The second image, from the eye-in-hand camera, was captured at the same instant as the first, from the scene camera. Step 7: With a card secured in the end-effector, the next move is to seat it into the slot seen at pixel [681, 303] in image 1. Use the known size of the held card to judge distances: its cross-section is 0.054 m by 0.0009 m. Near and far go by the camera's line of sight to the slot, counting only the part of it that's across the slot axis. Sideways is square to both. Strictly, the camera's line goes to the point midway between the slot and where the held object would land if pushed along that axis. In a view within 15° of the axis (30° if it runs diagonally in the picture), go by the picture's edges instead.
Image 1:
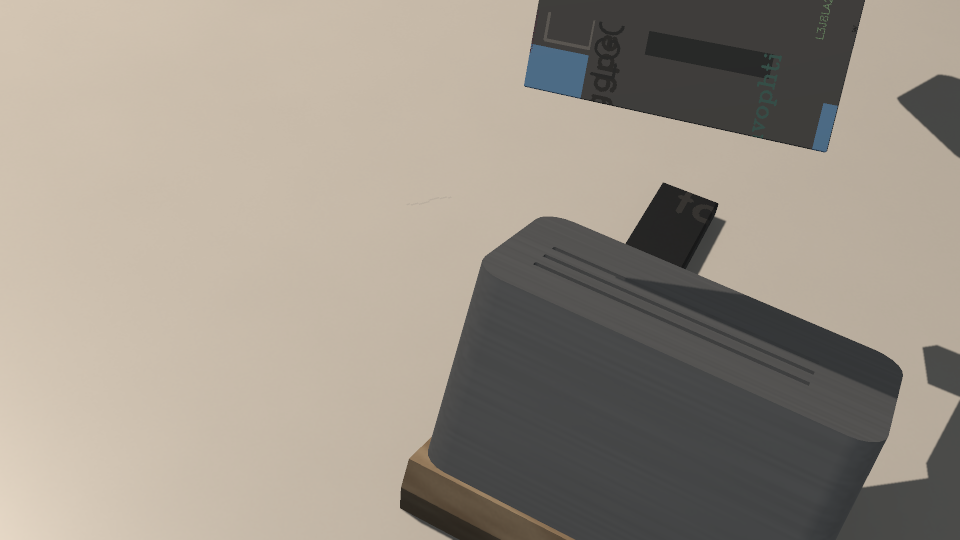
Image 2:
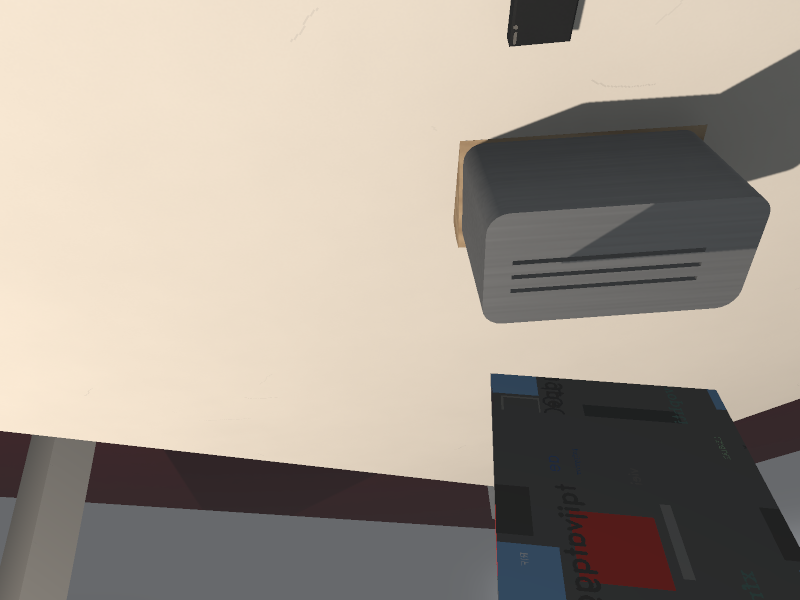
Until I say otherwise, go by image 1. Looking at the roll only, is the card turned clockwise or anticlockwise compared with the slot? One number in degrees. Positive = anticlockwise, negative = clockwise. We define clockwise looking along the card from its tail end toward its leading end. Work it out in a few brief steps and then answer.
Across its leading end, its midline runs from [531, 88] to [817, 150]
Matched to the slot, that would run from [528, 88] to [819, 150]
So it's rolled about 3° clockwise
Final answer: -3

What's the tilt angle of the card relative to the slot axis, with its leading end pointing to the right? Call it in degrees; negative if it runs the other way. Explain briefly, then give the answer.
Leading end at [667, 117]
10 mm back along its center line: [679, 59]
If it were straight, that would be at [686, 62]
The difference has a component of 7.9 px to the left
At about 6.01 px/mm, that's 7.9 / 6.01 = 1.3 mm
Its tail end leans asin(1.3 / 10) = 7° that way, so its leading end points to the right
Final answer: 7

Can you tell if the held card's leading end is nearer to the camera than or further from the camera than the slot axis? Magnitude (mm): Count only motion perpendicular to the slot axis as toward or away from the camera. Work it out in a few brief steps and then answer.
Image 1: leading end at [667, 117], slot at [681, 303]
Image 2: leading end at [601, 382], slot at [609, 256]
Let g be the gap along the axis, d the offset away from image 1's camera, and s the offset to the right in image 1
s ≈ -13.6 mm
In image 1 it looks 28.7 mm out along the axis: 0.91 g + 0.41 d + 0.01 s = 28.7
In image 2 it looks 26.2 mm out along the axis: 0.64 g - 0.71 d + 0.3 s = 26.2
Solving: g = 36.2 mm, d = -10.0 mm
Final answer: nearer, 10.0 mm

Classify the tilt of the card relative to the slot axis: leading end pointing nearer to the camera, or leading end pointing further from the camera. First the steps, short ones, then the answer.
If it were straight, the card would be seen about 74° from end-on
It's seen about 84° from end-on
Its tail end leans 84 - 74 = 10° further from the camera, so its leading end points nearer to the camera
Final answer: nearer
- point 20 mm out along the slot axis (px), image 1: [716, 209]
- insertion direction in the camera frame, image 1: [-0.25, 0.86, 0.44]
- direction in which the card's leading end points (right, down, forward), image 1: [-0.16, 0.95, 0.26]
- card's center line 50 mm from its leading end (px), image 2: [650, 558]
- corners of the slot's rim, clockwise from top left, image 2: [516, 260], [703, 247], [701, 251], [515, 265]
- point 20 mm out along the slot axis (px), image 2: [634, 300]
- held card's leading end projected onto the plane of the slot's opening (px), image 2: [562, 292]
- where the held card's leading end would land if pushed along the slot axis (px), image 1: [604, 299]
